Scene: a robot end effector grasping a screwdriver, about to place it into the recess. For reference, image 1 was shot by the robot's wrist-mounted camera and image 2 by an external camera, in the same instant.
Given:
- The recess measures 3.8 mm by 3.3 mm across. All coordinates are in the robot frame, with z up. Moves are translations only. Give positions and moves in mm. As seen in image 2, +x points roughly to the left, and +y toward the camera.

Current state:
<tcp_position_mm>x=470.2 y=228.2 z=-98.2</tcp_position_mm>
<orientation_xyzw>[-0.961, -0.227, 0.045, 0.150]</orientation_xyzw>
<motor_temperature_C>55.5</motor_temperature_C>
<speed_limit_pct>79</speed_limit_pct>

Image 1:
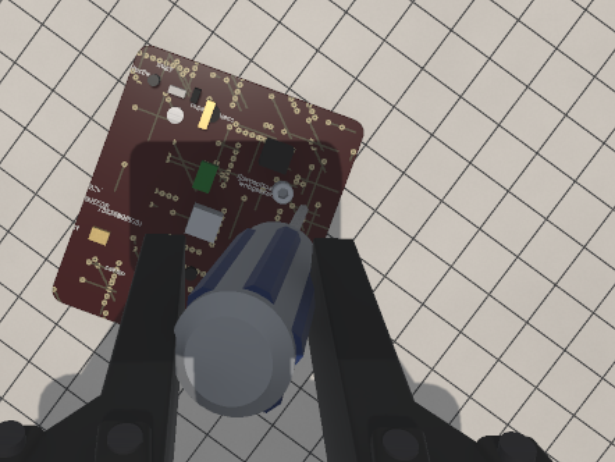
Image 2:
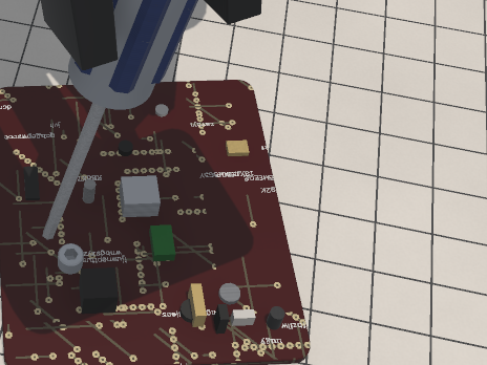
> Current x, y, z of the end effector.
x=470.2 y=228.2 z=-98.2

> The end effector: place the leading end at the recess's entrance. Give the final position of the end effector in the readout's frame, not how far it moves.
x=463.6 y=228.2 z=-107.2
